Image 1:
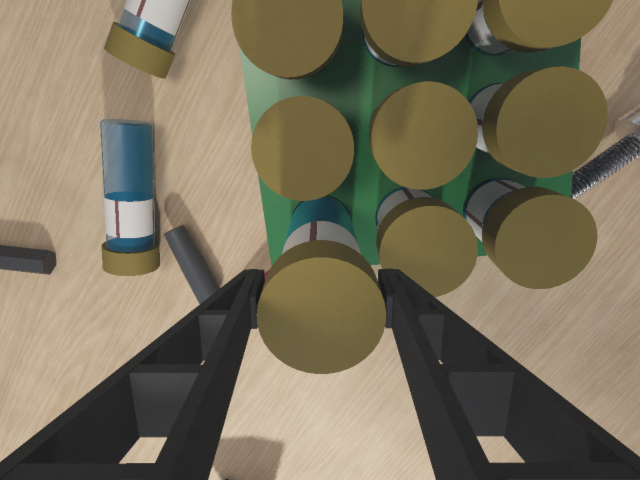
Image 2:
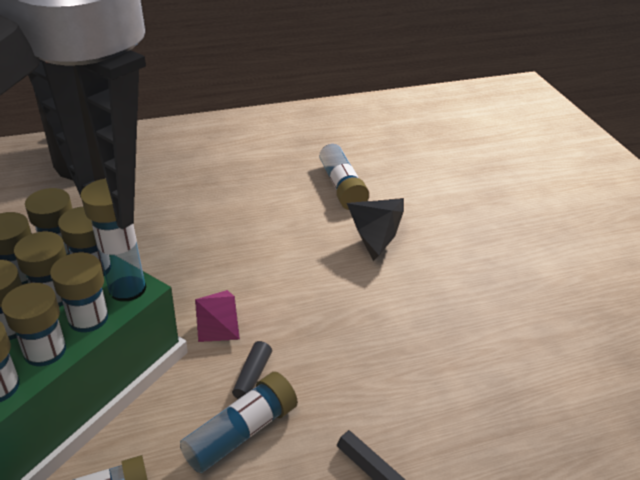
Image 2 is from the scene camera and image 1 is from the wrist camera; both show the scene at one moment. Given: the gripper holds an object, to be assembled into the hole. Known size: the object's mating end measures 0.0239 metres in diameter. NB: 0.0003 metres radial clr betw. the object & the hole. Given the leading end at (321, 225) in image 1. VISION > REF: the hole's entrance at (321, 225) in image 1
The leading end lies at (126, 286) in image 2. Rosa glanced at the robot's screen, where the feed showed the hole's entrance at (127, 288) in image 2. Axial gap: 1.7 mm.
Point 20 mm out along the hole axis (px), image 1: (318, 240)
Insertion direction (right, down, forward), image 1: [0.04, -0.30, 0.95]
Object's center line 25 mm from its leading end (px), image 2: (120, 258)
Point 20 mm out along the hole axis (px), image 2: (123, 266)
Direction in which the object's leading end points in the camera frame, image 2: [-0.01, 0.79, 0.62]
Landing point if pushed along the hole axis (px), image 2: (127, 288)
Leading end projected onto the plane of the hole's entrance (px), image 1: (321, 224)

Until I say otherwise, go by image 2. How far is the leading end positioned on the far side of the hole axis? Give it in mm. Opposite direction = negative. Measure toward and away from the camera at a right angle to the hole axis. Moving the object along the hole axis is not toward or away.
0

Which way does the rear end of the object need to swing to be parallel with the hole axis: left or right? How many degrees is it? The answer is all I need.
1 degree right

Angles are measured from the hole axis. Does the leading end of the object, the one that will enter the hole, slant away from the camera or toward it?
toward

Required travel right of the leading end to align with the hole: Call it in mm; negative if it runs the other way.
0
